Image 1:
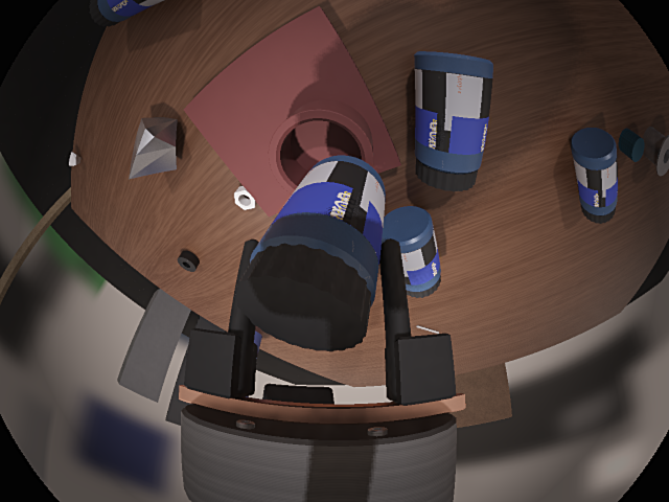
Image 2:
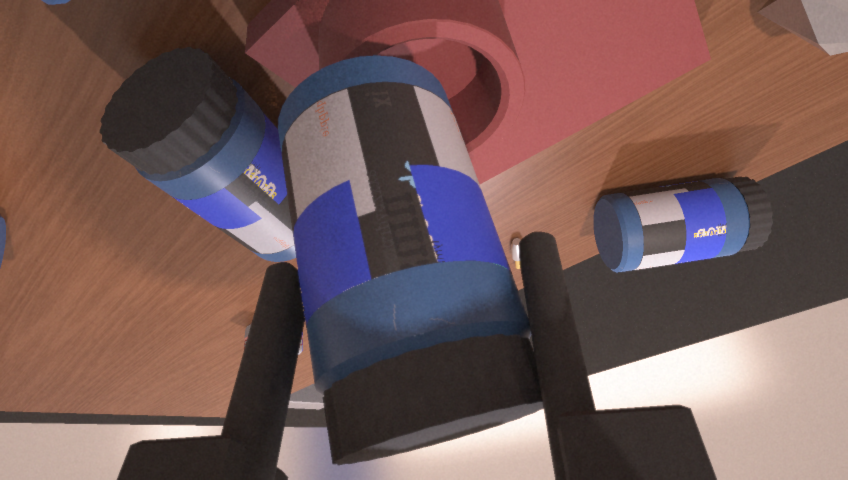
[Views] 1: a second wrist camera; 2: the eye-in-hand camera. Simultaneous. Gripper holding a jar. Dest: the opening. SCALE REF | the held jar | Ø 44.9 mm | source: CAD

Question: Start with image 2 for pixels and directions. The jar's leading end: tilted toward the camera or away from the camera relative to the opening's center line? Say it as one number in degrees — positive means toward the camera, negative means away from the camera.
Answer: 3

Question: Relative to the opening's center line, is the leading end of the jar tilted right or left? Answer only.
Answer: Left

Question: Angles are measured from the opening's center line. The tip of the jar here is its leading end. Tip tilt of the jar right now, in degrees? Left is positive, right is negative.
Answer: +6°

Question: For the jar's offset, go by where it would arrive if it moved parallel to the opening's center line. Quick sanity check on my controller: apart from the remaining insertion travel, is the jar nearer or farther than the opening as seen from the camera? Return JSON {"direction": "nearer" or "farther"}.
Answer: {"direction": "nearer"}
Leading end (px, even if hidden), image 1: (344, 192)
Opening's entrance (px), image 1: (319, 161)
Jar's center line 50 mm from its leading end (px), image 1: (321, 254)
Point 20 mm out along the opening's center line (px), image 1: (312, 178)
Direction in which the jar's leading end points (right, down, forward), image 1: [0.20, -0.67, 0.71]
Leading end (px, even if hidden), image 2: (364, 119)
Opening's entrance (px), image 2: (424, 112)
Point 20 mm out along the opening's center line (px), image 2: (434, 164)
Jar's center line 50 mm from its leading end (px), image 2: (407, 290)
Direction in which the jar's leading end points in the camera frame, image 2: [-0.25, -0.86, 0.44]
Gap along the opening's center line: 10.8 mm
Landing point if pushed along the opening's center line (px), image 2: (362, 91)
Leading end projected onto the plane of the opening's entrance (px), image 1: (346, 182)

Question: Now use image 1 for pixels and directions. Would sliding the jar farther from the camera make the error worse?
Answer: Yes

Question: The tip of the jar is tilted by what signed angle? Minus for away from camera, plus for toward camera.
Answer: -2°

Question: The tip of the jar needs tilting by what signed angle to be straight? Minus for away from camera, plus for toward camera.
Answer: +2°
